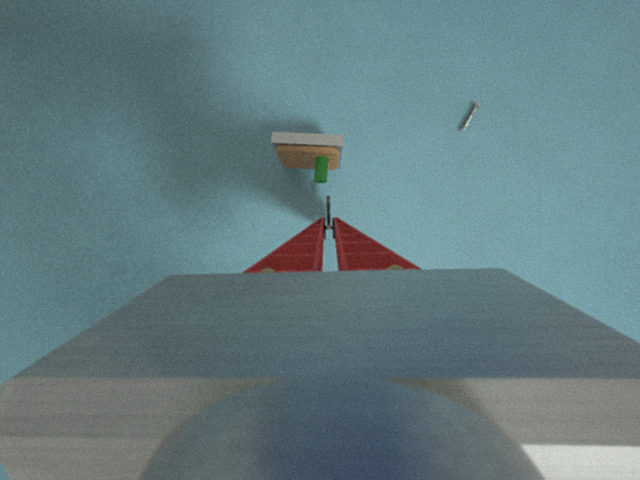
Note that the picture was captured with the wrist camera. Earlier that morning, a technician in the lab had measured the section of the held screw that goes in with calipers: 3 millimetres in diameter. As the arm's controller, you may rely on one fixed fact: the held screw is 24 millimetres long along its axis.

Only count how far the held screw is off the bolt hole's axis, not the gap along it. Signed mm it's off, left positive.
-6.1 mm
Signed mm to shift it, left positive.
6.1 mm
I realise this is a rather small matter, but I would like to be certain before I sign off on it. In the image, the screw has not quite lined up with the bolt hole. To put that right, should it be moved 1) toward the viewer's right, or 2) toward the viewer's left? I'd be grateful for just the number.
2
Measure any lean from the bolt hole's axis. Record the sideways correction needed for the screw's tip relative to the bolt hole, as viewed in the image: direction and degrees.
Right, 6°
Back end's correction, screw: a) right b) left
b
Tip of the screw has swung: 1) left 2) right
1
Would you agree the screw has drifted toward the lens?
No
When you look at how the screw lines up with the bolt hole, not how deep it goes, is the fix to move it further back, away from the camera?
No
